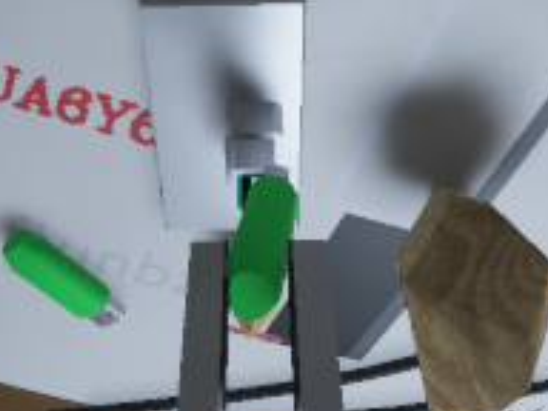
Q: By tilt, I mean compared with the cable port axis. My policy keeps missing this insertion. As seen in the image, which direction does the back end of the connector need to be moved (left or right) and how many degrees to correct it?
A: Right, 7.7 degrees
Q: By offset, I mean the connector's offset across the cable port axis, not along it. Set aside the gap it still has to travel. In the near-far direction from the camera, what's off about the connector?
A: It's too near the camera.
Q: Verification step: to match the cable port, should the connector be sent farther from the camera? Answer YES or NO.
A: YES
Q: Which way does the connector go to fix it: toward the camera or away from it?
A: Away from the camera, 5 mm.
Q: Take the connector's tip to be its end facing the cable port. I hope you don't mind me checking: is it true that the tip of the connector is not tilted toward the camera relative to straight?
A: Yes
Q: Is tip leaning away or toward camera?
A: away
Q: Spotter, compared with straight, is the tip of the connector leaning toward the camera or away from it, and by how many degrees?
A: Away from the camera, 17.6°
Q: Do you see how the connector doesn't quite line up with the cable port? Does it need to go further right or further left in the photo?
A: It needs to go further left.
